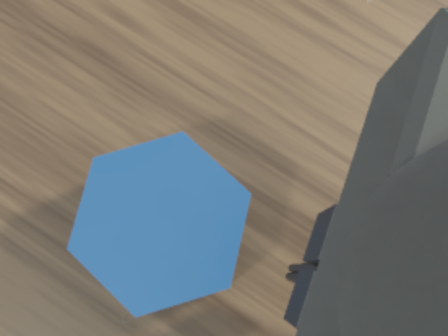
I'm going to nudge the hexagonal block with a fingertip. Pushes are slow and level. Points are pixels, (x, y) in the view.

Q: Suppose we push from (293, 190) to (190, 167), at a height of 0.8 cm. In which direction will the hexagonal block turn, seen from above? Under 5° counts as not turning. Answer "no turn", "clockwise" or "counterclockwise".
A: counterclockwise

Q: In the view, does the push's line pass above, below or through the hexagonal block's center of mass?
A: Above it

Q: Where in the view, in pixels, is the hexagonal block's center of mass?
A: (164, 224)

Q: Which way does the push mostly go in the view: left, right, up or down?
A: left
